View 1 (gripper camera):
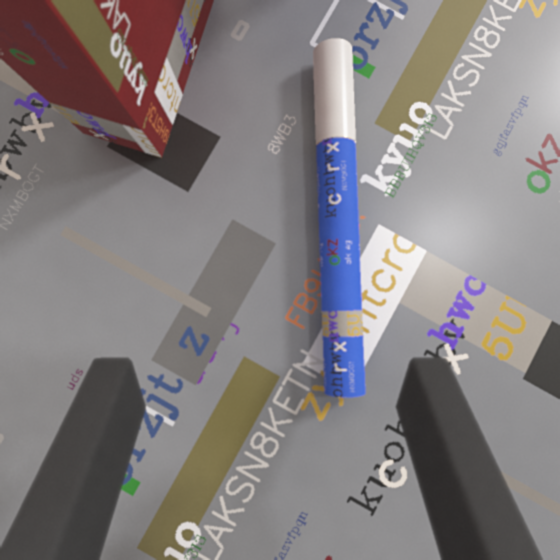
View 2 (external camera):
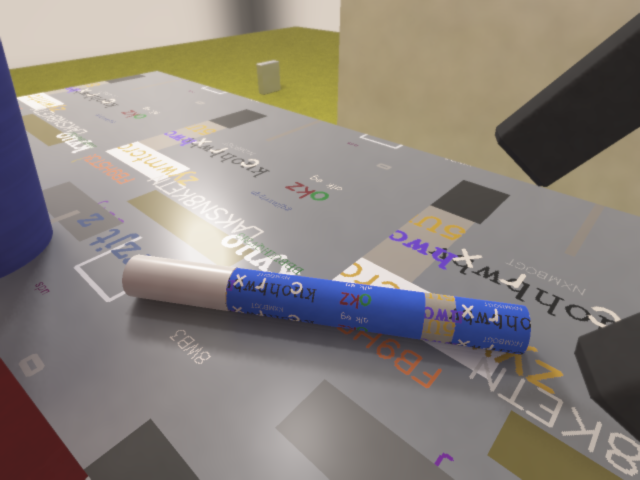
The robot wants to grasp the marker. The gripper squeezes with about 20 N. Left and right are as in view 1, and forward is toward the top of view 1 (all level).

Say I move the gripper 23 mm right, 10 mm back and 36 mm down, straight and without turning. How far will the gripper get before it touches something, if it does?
All the way
